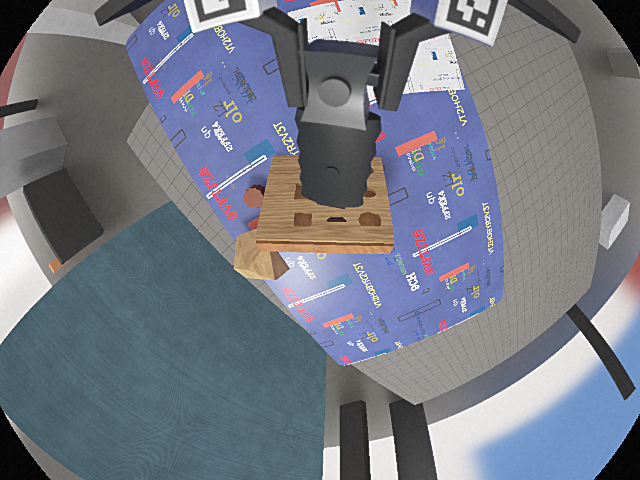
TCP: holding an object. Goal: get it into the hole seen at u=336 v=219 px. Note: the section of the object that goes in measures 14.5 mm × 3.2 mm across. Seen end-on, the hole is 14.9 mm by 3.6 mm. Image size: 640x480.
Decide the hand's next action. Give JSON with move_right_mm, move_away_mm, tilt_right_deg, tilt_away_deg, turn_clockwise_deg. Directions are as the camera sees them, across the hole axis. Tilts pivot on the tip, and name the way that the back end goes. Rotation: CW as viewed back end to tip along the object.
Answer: {"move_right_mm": 3.8, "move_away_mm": 29.9, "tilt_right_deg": -2, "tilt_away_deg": -2, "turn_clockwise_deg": -11}
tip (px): (331, 204)
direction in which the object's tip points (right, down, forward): [-0.02, 0.48, 0.88]
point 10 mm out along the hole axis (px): (337, 212)
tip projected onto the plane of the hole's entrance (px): (329, 253)
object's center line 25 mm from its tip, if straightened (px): (332, 168)
